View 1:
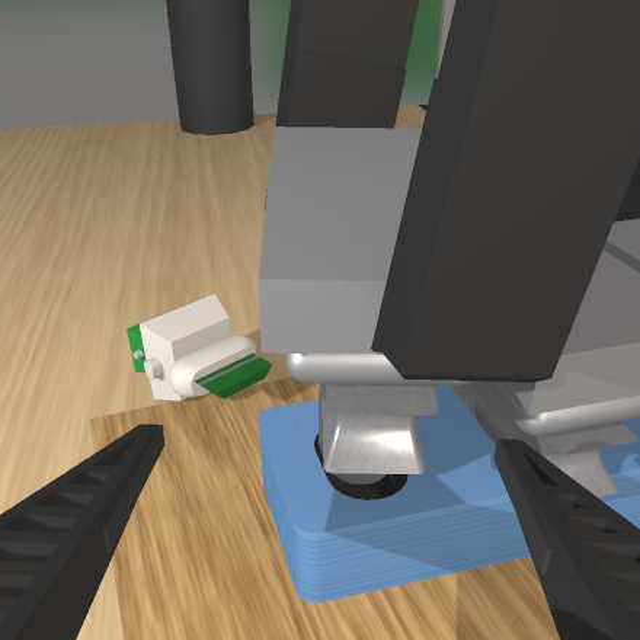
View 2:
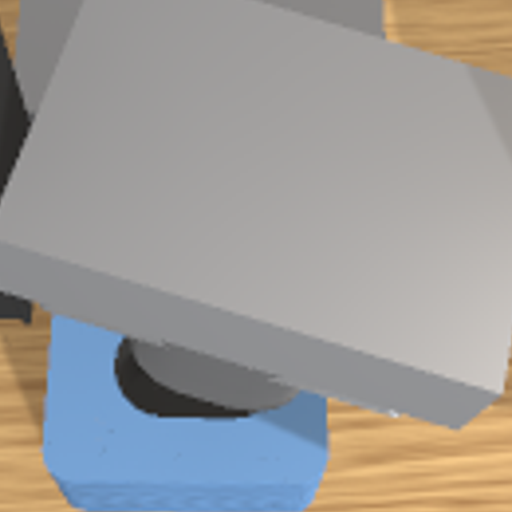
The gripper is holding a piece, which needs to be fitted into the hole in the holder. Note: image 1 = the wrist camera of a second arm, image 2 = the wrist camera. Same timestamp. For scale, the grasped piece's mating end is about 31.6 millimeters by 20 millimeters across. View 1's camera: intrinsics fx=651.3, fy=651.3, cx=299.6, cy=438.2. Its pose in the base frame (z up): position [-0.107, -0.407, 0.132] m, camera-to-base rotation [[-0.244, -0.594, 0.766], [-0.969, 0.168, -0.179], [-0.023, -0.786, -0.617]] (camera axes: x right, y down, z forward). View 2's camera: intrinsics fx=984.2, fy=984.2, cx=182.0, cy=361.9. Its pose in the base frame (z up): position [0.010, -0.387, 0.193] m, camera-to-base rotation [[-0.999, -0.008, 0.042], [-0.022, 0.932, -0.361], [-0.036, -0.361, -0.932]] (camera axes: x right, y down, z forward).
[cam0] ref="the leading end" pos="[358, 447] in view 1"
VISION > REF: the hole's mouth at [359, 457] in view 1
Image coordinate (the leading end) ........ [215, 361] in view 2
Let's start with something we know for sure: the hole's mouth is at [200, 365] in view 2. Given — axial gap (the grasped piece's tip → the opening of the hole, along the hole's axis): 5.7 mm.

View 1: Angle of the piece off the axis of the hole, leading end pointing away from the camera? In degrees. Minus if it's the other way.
+7
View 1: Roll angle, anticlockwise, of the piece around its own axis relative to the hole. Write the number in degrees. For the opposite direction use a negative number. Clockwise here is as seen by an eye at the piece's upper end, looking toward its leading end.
-15
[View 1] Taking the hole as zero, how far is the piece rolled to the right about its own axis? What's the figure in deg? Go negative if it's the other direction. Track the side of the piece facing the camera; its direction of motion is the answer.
-15
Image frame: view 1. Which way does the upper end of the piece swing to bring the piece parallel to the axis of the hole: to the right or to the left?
left
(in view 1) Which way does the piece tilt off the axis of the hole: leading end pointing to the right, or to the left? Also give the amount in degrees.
3 deg left
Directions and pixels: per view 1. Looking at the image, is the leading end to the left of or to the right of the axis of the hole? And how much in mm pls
0 mm
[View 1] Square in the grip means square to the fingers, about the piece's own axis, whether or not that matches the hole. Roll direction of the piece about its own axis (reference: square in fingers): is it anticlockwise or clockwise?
clockwise
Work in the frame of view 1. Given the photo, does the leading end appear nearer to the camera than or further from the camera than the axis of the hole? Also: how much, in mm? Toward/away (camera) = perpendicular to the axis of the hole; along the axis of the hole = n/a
3 mm nearer
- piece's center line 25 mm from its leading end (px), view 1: [366, 369]
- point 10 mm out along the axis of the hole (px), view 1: [360, 426]
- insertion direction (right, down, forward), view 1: [0.02, 0.79, 0.62]
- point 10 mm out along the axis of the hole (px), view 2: [199, 344]
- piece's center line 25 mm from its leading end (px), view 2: [236, 303]
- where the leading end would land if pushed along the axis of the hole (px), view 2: [215, 373]
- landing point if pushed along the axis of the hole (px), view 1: [357, 465]
